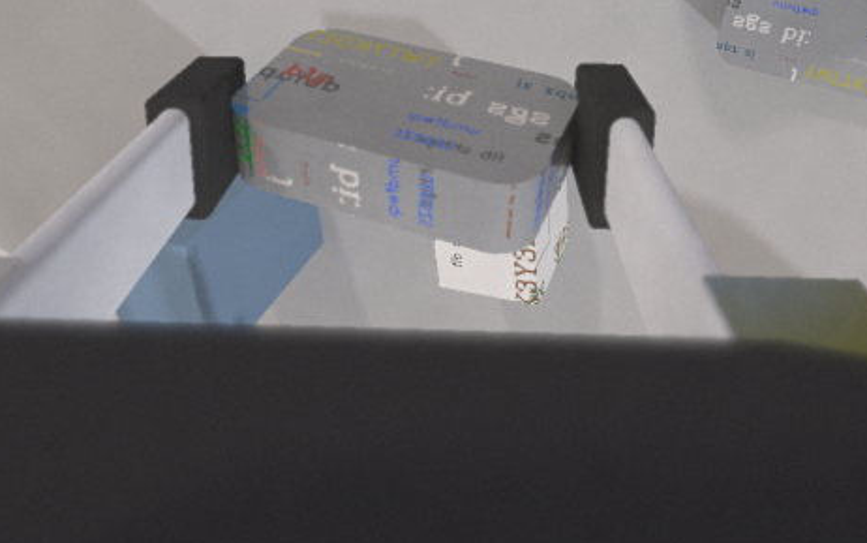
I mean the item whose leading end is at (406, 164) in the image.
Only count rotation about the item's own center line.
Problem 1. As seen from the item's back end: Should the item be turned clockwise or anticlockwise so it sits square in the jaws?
Anticlockwise

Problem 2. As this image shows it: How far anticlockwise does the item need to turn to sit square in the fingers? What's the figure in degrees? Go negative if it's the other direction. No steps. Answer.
19.6

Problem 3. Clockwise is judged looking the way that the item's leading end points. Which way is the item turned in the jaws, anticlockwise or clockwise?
Clockwise
